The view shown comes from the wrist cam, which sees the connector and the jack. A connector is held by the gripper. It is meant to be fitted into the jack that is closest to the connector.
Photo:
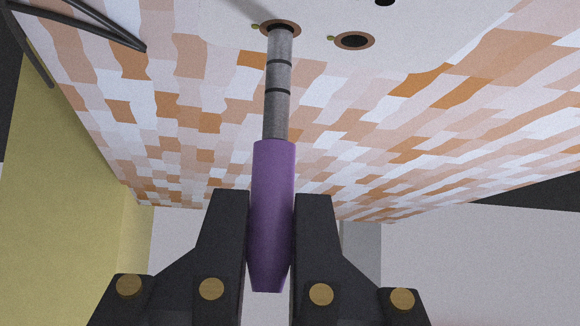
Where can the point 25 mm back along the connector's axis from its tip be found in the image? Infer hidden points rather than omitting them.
(275, 125)

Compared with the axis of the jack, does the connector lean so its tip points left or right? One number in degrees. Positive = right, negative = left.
-0.4

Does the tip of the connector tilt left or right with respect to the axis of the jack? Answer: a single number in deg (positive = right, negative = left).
-0.4

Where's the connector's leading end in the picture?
(280, 31)

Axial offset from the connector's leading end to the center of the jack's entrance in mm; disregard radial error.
0 mm

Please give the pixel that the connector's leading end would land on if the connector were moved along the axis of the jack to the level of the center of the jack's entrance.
(280, 30)

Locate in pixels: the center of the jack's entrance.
(280, 29)

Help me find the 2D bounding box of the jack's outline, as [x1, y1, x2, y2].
[266, 22, 294, 36]

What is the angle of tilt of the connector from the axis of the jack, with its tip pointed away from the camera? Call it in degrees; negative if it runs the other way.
+0.3

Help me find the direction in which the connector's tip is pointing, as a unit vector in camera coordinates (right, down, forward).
[0.04, -0.97, 0.24]

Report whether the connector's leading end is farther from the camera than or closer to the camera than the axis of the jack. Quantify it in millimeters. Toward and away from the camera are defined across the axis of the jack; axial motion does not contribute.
1 mm farther

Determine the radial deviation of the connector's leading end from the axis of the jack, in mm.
1
